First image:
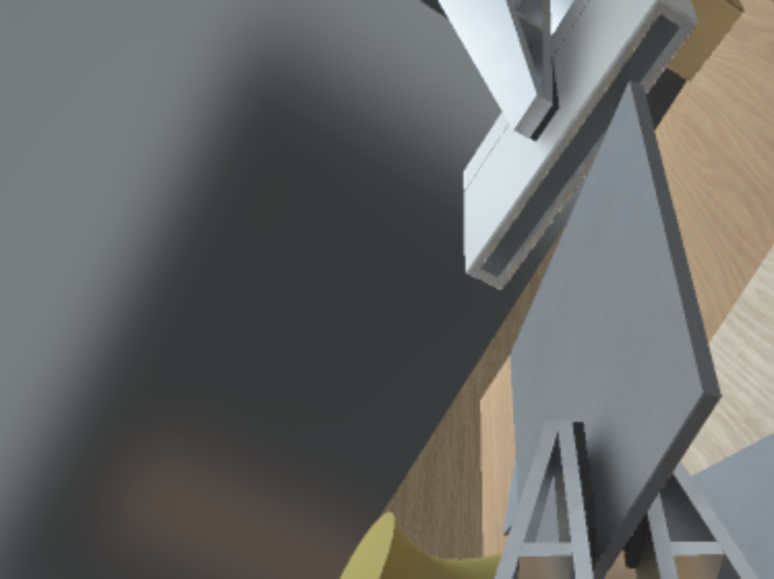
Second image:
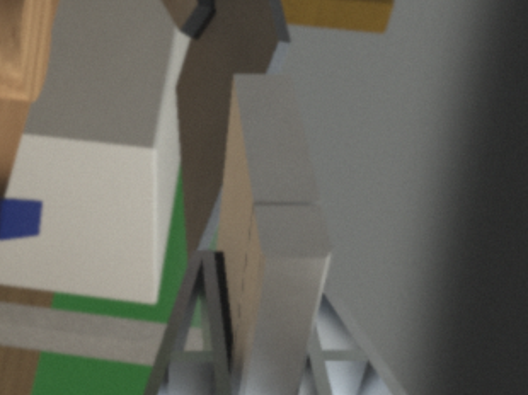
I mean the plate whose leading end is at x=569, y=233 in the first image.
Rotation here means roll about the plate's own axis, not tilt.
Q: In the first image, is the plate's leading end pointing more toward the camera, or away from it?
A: Away
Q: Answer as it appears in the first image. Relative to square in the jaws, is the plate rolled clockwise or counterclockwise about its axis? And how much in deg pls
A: 17° clockwise
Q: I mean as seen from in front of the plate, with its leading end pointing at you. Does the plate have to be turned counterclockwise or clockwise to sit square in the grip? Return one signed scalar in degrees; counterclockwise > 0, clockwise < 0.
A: -17
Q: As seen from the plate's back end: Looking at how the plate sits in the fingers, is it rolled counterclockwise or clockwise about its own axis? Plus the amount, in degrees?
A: 17° clockwise
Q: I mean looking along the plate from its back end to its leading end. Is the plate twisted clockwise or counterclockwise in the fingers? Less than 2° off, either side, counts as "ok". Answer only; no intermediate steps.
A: Clockwise
